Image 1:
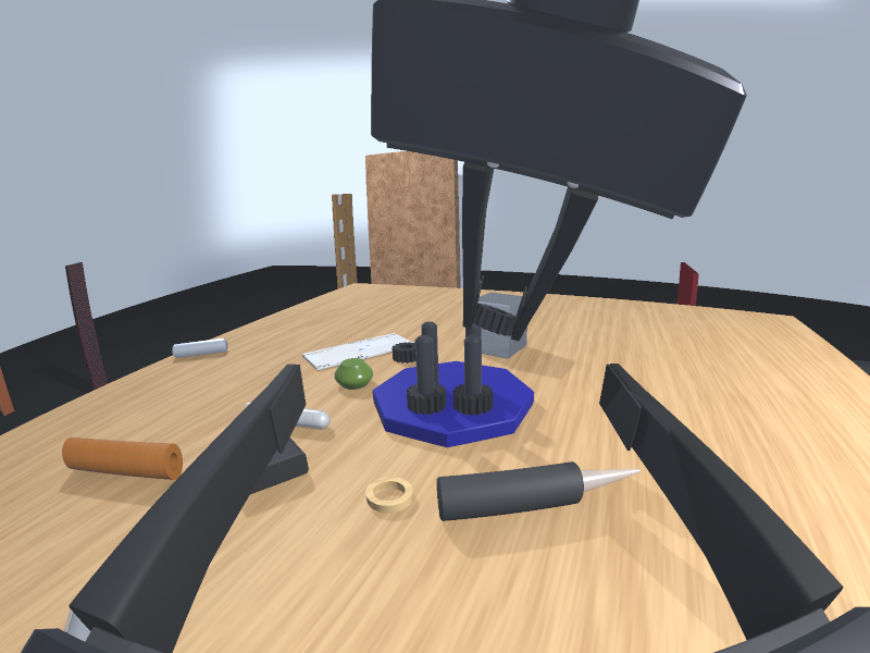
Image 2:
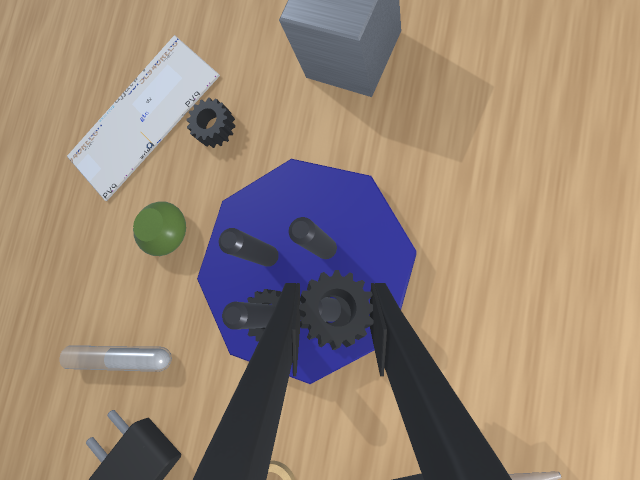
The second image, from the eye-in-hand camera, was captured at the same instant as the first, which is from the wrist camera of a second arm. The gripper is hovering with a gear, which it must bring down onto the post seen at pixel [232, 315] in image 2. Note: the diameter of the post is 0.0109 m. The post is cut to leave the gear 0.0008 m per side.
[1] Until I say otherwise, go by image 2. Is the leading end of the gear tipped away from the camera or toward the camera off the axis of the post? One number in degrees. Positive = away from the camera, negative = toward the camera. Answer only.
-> +18.4

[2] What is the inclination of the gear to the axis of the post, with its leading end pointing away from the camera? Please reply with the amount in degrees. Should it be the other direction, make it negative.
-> +18.4
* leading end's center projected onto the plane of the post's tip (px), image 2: (336, 313)
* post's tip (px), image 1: (423, 336)
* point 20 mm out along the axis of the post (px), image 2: (207, 315)

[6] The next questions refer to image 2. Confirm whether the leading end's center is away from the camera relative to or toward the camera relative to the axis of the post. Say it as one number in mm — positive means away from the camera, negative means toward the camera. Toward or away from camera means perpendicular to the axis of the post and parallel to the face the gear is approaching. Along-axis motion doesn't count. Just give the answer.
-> -41

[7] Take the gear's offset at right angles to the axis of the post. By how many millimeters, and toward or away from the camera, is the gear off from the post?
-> 41 mm toward the camera.

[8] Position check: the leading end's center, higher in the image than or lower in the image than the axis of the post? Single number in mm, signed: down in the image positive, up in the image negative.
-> -2
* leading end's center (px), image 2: (333, 312)
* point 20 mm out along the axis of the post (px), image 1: (422, 305)
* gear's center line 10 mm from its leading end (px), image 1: (496, 312)
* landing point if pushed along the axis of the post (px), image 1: (491, 338)
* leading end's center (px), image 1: (491, 328)
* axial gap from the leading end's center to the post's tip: 6 mm

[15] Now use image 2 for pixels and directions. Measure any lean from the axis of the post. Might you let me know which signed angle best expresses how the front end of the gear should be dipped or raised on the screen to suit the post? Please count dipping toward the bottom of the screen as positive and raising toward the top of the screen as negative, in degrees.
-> -8.8°

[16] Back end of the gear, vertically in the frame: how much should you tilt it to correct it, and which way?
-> 8.8°, down
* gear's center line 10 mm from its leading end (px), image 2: (337, 308)

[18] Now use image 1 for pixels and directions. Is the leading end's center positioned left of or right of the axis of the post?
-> right
